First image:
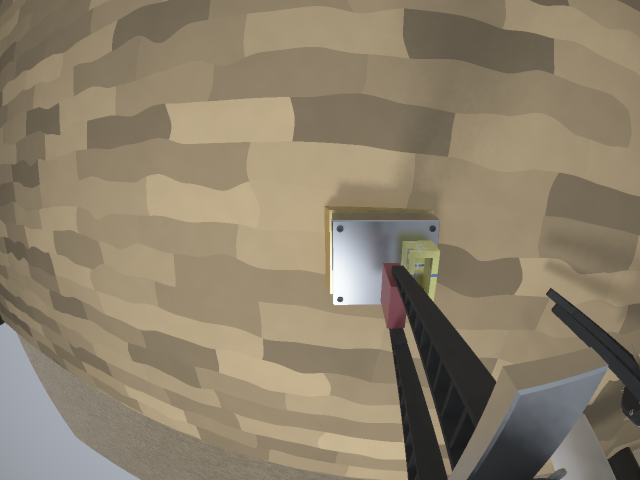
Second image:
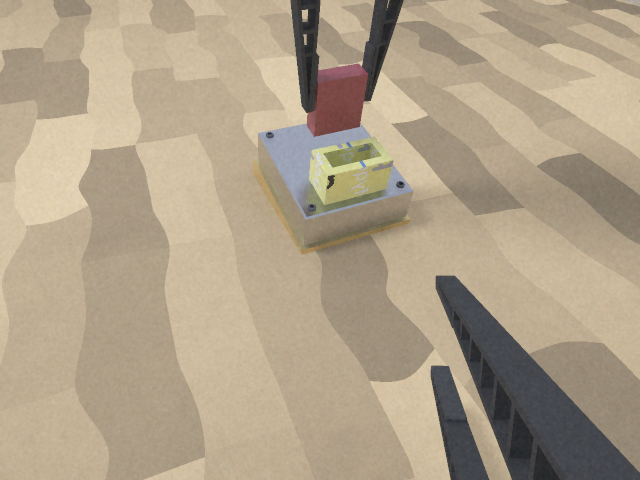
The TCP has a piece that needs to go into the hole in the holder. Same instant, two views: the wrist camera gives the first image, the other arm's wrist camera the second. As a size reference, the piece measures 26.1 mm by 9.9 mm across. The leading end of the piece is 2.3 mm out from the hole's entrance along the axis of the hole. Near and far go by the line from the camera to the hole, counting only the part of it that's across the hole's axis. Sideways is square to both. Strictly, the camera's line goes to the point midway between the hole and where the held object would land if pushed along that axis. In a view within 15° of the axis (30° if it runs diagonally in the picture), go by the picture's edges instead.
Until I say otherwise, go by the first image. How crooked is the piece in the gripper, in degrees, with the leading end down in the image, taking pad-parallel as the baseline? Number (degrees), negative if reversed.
-1
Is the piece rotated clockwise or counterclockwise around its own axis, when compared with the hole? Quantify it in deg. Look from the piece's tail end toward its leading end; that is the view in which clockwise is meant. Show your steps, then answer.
Across its leading end, its midline runs from (381, 282) to (397, 282)
Matched to the hole, that would run from (381, 282) to (397, 282)
So it's rolled about 0°
Answer: 0°
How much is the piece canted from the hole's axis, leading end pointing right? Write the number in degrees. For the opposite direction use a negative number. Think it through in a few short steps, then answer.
Leading end at (389, 282)
30 mm back along its center line: (397, 307)
If it were straight, that would be at (397, 307)
The difference has a component of 0.3 px left
At about 1.89 px/mm, that's 0.3 / 1.89 = 0.2 mm
Its tail end leans asin(0.2 / 30) = 0° that way
Answer: 0
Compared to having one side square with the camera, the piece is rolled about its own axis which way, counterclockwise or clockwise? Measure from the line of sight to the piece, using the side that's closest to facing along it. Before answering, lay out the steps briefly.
Across its leading end, its midline runs from (381, 282) to (397, 282)
Square to the camera, that would run from (382, 284) to (397, 279)
So it's rolled about 20° clockwise
Answer: Clockwise
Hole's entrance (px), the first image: (422, 278)
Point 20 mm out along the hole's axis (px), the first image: (430, 293)
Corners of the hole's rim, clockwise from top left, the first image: (415, 258), (433, 257), (428, 297), (411, 297)
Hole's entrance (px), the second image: (352, 154)
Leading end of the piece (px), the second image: (333, 126)
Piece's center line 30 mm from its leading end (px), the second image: (338, 74)
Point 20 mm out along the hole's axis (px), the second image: (358, 121)
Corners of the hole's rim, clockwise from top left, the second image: (323, 153), (371, 142), (381, 156), (332, 167)
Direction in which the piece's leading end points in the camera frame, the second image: [-0.07, 0.65, 0.76]
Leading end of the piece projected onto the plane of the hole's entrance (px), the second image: (332, 130)
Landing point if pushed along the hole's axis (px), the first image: (389, 280)
